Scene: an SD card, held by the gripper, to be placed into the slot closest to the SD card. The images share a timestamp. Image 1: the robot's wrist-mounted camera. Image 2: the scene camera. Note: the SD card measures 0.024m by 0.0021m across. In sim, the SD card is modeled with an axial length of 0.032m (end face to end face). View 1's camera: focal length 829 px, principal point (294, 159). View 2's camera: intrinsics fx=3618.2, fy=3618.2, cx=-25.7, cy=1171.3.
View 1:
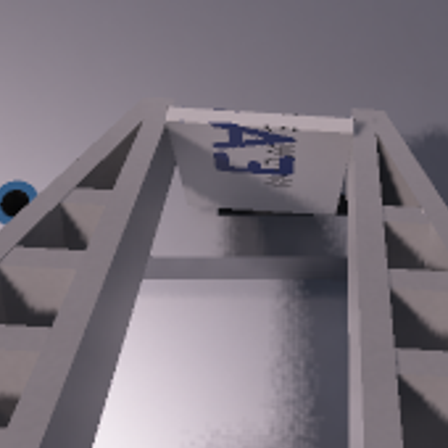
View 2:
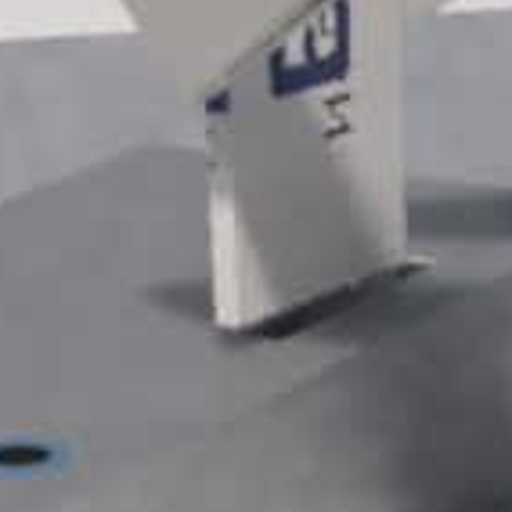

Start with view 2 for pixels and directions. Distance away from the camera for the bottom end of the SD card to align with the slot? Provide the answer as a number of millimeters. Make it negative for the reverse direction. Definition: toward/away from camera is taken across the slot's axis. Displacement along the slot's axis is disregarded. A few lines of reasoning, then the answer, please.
View 2: bottom at (313, 294), slot at (341, 296)
View 1: bottom at (262, 205), slot at (295, 204)
Let g be the gap along the axis, d the offset away from view 2's camera, and s the offset to the right in view 2
s ≈ -2.2 mm
In view 2 it looks 0.2 mm out along the axis: 0.96 g + 0.27 d = 0.2
In view 1 it looks -5.5 mm across the axis (right is positive): 0.87 d + 0.5 s = -5.5
Solving: g = 1.6 mm, d = -5.1 mm
Answer: 5.1
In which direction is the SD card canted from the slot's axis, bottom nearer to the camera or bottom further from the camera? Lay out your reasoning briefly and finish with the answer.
If it were straight, the SD card would be seen about 74° from end-on
It's seen about 78° from end-on
Its top leans 78 - 74 = 4° further from the camera, so its bottom points nearer to the camera
Answer: Nearer
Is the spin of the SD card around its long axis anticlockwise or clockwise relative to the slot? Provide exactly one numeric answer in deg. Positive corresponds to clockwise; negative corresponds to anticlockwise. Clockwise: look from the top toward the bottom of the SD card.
3
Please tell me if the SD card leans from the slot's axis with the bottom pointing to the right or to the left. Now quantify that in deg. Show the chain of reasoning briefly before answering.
Bottom at (313, 294)
20 mm back along its center line: (304, 32)
If it were straight, that would be at (316, 35)
The difference has a component of 11.8 px to the left
At about 13.11 px/mm, that's 11.8 / 13.11 = 0.9 mm
Its top leans asin(0.9 / 20) = 3° that way, so its bottom points to the right
Answer: 3° right
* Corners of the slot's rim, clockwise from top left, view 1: (219, 194), (372, 194), (373, 214), (218, 214)
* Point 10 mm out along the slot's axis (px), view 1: (296, 186)
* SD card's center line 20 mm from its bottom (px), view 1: (261, 156)
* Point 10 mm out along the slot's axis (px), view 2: (343, 171)
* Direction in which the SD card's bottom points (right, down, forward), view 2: [0.08, 0.90, 0.43]
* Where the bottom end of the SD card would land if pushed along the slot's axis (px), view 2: (313, 314)
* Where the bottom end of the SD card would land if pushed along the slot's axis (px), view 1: (262, 207)
